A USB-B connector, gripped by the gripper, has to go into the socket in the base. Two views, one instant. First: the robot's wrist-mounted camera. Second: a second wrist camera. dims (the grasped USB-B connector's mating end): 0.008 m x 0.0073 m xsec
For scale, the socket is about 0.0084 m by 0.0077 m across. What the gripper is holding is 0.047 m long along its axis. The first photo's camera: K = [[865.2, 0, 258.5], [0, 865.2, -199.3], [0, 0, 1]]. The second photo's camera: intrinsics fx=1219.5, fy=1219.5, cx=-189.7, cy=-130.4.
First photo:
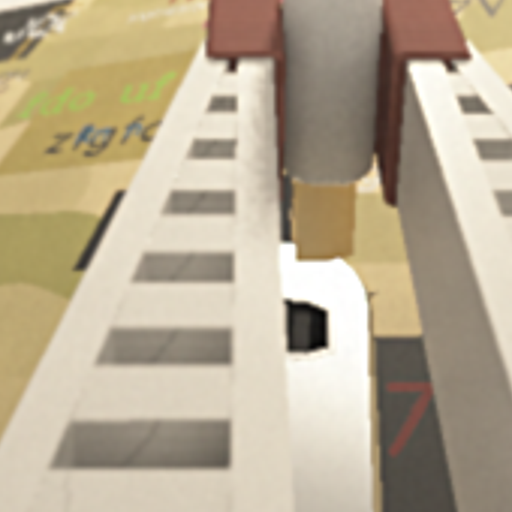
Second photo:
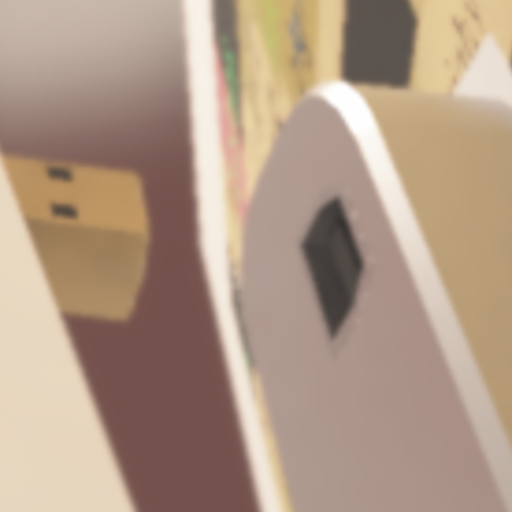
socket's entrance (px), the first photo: x=301, y=326
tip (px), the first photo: x=321, y=240
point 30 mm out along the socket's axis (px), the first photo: x=307, y=133
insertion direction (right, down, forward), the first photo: [-0.01, 0.96, 0.28]
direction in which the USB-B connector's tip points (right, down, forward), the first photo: [-0.02, 0.97, 0.23]
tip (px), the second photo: x=132, y=240
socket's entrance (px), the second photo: x=333, y=260
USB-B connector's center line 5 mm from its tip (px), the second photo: x=61, y=230
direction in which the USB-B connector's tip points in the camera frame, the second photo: [0.99, 0.12, -0.03]
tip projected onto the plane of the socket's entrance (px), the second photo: x=350, y=260
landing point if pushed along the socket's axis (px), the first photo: x=317, y=337
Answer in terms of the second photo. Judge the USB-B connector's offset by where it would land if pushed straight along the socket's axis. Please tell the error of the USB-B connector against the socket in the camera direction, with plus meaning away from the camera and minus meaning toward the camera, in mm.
-2.7 mm
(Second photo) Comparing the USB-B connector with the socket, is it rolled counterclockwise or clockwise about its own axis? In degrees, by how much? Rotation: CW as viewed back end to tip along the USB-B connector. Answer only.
6° counterclockwise
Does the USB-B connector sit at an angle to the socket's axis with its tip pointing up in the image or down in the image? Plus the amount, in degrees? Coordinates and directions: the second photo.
2° down
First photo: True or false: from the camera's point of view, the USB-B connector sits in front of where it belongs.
True
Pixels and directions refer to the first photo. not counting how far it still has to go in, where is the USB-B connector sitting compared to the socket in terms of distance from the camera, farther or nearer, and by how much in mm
nearer, 1.5 mm
